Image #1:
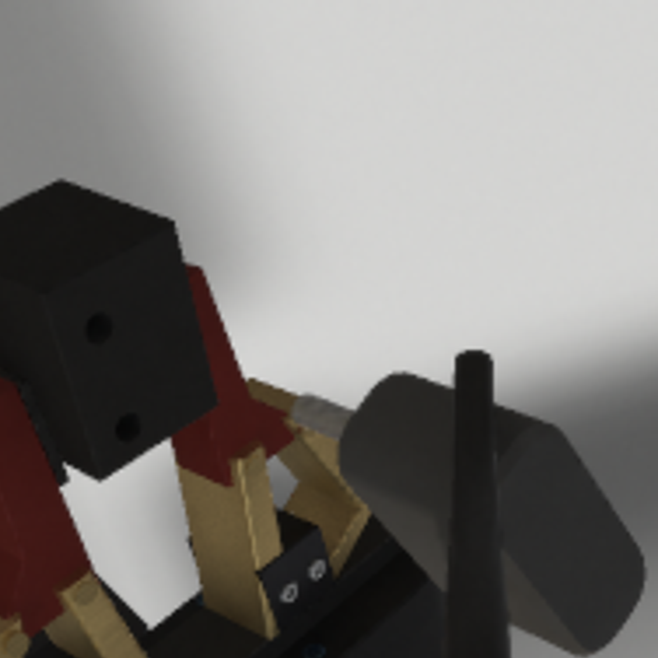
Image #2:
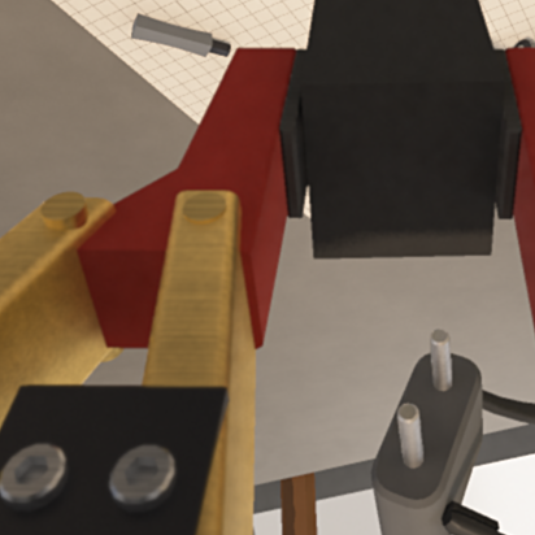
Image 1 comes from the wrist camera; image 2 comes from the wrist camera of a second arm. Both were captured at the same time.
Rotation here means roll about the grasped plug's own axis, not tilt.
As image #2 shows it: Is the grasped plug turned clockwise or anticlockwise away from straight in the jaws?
clockwise
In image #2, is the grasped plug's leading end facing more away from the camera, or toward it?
toward
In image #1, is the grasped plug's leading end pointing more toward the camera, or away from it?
away
